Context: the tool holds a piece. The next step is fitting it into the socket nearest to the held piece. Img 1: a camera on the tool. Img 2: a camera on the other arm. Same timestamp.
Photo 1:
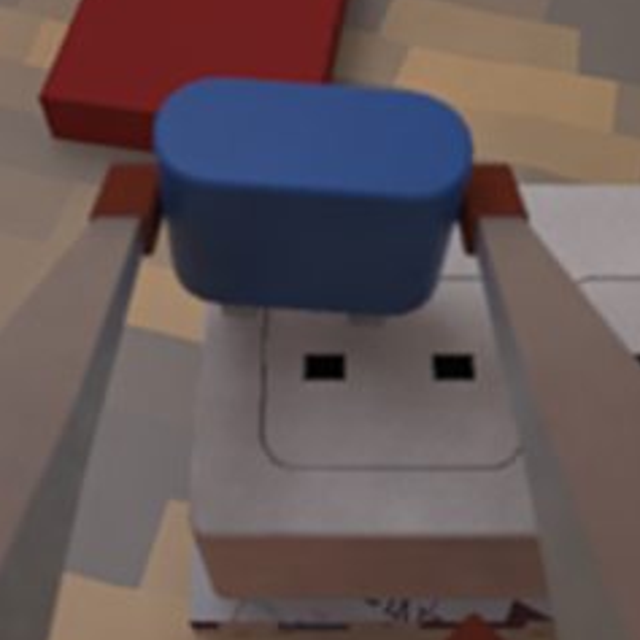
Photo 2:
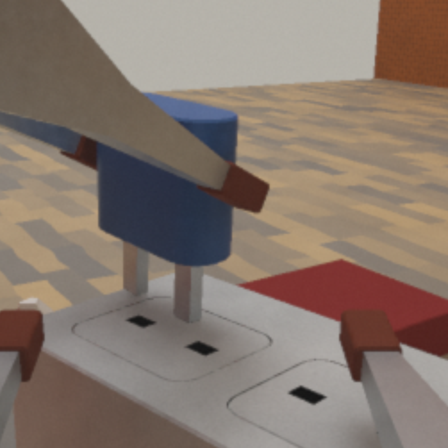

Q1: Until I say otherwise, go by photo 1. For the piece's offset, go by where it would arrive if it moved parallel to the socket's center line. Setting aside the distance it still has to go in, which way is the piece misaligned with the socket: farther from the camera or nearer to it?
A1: Farther
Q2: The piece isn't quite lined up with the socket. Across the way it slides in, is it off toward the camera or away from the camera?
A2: away
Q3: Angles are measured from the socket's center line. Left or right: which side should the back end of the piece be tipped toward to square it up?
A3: Left
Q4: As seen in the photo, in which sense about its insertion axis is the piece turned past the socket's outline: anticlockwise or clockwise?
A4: clockwise
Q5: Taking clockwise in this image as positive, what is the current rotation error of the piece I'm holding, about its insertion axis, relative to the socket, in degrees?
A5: +3°
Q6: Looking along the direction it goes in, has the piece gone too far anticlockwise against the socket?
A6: No
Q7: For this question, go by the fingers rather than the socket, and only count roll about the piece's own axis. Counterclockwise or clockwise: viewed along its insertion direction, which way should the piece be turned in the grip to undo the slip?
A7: It should be turned counterclockwise in the grip.
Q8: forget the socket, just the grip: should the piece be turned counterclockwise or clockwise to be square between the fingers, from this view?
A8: counterclockwise
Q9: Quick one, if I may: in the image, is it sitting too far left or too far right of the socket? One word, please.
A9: left
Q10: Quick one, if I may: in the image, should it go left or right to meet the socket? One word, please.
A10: right
